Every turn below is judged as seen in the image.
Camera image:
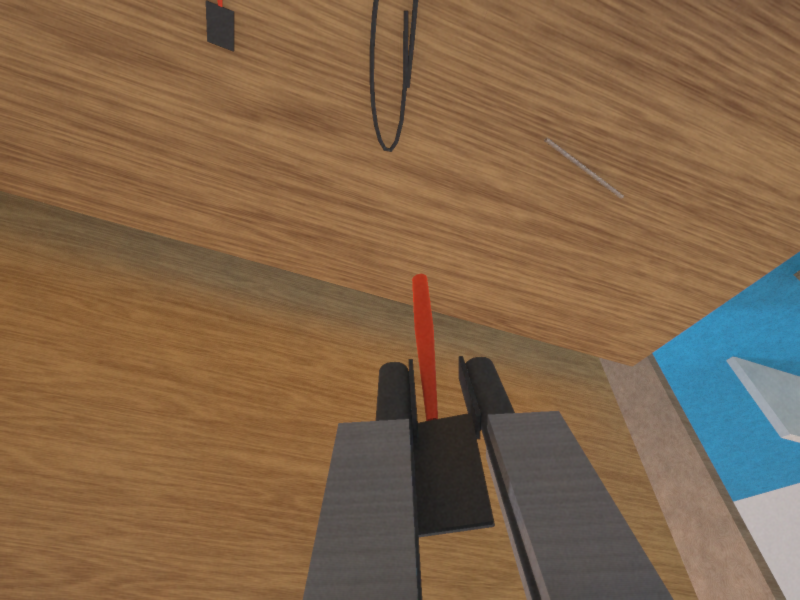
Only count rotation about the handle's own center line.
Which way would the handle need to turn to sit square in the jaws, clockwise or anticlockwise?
Clockwise
